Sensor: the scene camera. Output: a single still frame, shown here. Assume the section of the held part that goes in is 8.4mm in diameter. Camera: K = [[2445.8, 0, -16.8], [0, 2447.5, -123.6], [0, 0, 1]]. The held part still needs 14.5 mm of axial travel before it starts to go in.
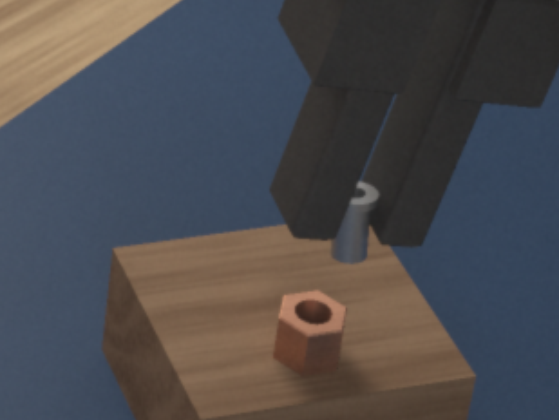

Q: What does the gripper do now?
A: Swing the held part's upper end 4° right and 8° towards the camera, pivoting on its leading end. Shift the held part 6 mm left and 5 mm towards the camera. Then guide it straight in.
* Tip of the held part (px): (348, 254)
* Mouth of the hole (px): (313, 312)
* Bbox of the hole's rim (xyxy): [294, 299, 332, 324]
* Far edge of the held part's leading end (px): (350, 245)
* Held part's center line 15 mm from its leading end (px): (353, 196)
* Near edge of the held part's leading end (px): (346, 263)
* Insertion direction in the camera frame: [-0.06, 0.87, 0.50]
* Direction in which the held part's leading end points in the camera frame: [-0.02, 0.93, 0.36]
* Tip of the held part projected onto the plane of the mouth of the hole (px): (340, 303)
